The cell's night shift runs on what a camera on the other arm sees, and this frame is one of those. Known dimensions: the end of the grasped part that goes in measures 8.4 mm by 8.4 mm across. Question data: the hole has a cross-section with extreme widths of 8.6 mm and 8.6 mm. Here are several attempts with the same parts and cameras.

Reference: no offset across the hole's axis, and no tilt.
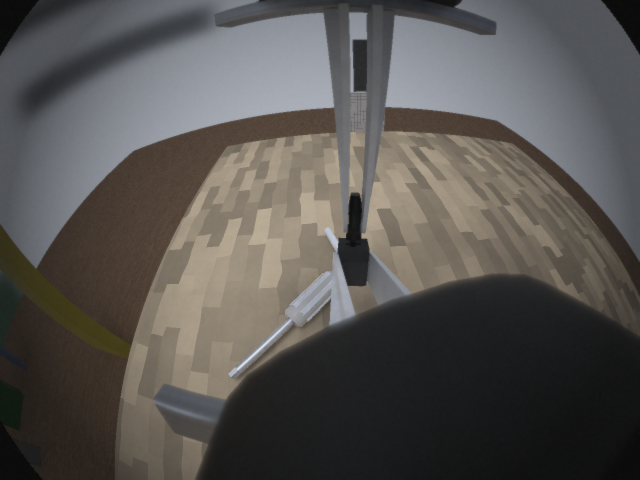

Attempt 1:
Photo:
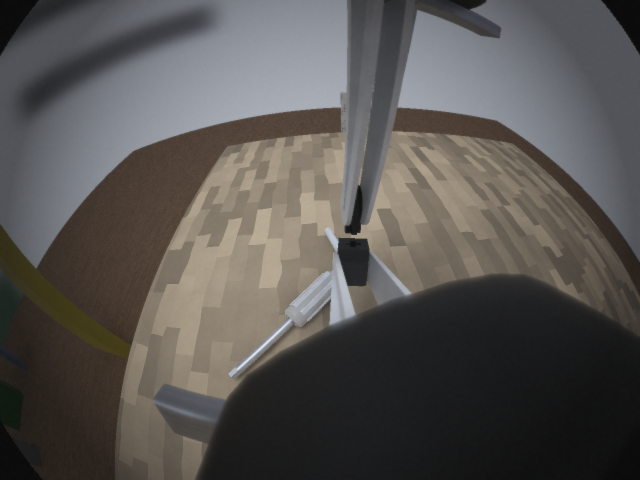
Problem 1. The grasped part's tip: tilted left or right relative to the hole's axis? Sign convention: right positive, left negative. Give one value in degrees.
0

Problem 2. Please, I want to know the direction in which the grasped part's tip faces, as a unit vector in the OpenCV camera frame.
[0.01, 0.93, 0.36]

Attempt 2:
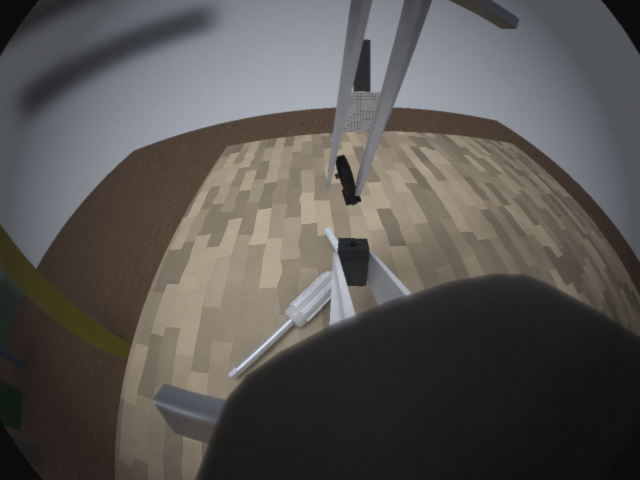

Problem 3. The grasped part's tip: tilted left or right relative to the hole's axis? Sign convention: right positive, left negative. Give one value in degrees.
+17

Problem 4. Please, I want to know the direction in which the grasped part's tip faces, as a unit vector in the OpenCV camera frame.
[0.31, 0.90, 0.32]

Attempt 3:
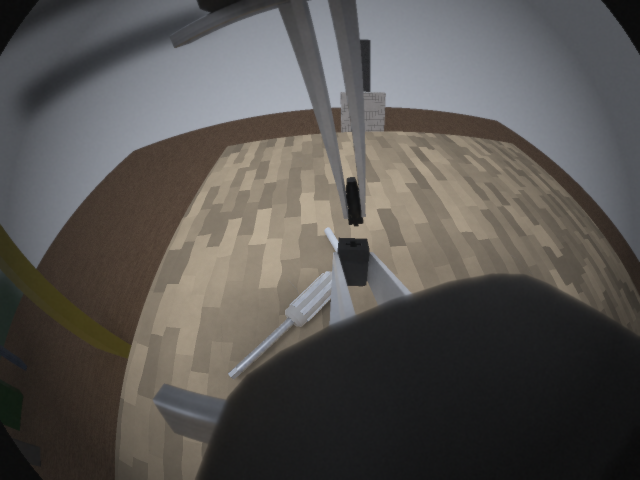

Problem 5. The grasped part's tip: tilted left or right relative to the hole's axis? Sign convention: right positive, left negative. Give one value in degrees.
+8

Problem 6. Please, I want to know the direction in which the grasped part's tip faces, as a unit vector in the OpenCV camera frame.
[0.16, 0.87, 0.47]

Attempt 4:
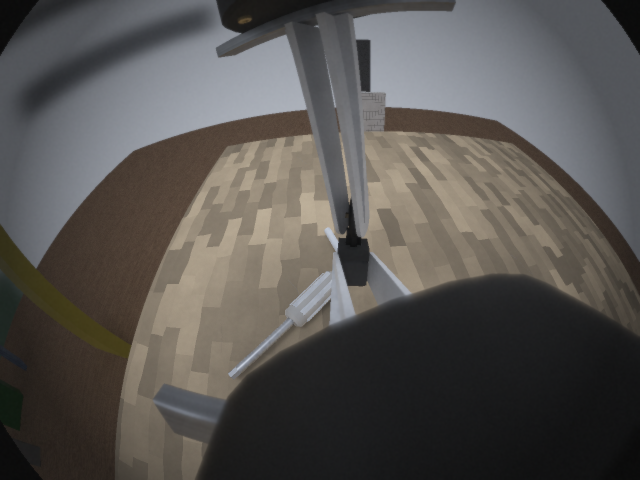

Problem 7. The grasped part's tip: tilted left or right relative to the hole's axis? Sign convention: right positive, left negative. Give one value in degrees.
0

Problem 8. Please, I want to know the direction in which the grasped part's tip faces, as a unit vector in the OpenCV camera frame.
[0.00, 0.93, 0.36]

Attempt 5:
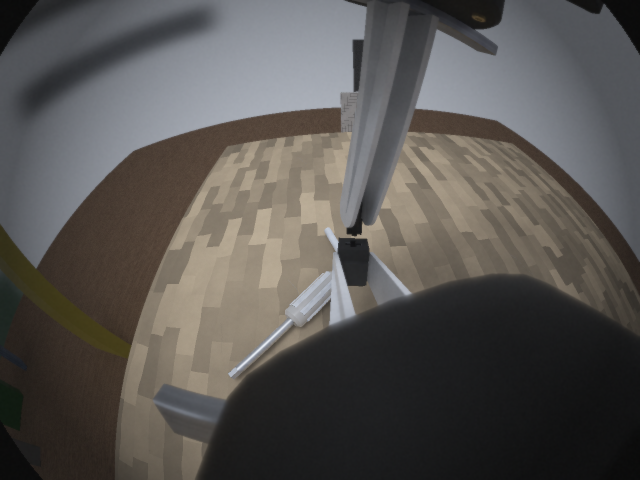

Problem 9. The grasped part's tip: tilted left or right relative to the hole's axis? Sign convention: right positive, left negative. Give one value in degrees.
0

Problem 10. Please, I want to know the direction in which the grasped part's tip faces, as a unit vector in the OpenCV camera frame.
[0.00, 0.93, 0.36]

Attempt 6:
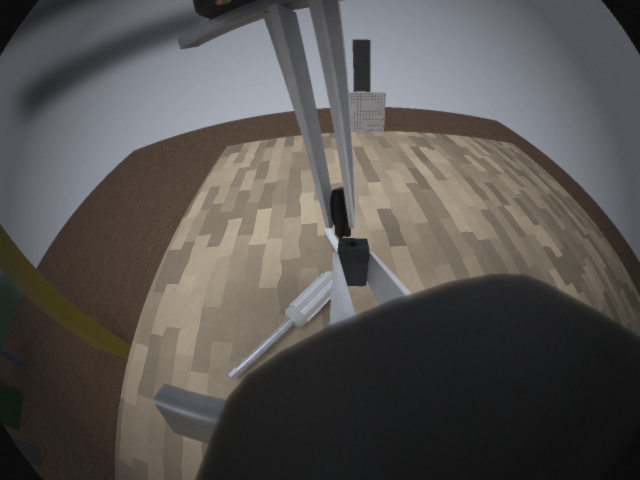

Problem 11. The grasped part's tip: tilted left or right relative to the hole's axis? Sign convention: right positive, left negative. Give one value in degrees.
+5

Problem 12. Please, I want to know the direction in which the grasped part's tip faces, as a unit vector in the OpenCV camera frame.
[0.09, 0.93, 0.35]

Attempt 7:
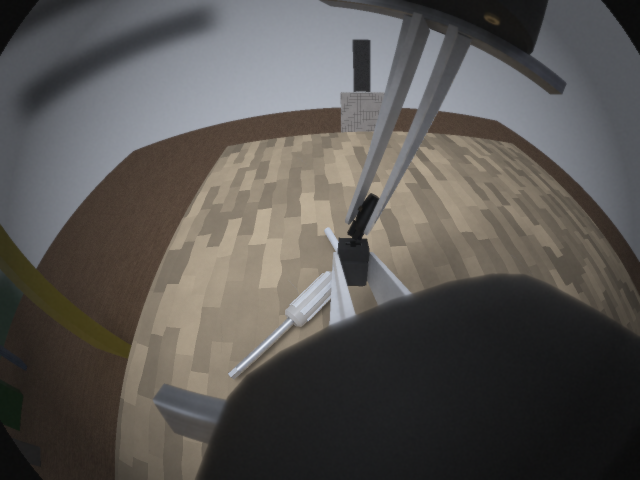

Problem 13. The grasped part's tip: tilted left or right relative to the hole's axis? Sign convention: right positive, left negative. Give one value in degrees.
-24

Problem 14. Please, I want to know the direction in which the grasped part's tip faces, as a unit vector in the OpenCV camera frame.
[-0.41, 0.84, 0.36]
